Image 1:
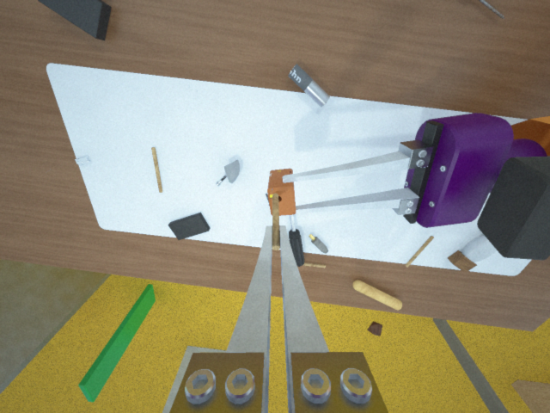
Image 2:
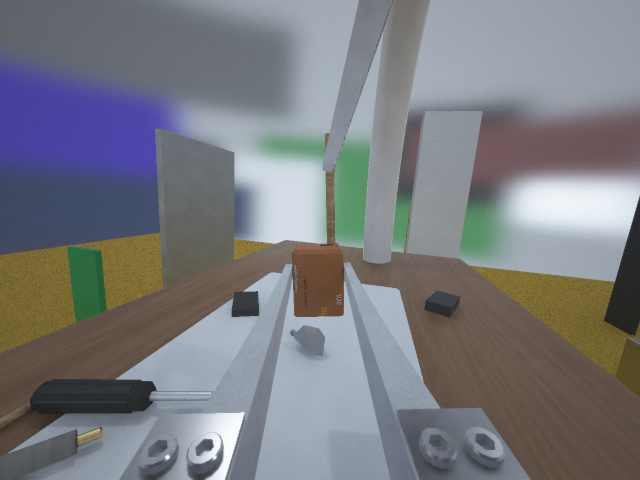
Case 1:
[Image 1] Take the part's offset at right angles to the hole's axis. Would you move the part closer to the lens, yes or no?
No
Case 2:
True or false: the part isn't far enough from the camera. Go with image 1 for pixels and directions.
True
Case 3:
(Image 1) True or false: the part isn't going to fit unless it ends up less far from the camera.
False
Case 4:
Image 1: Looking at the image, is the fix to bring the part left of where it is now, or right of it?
The fix is to bring it right.
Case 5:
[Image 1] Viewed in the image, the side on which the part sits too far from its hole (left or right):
Left
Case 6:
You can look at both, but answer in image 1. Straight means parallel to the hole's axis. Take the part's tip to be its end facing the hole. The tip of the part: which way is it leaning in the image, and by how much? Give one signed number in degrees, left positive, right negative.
2.4°
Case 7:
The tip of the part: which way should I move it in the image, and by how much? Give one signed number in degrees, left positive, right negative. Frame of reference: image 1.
-2.4°
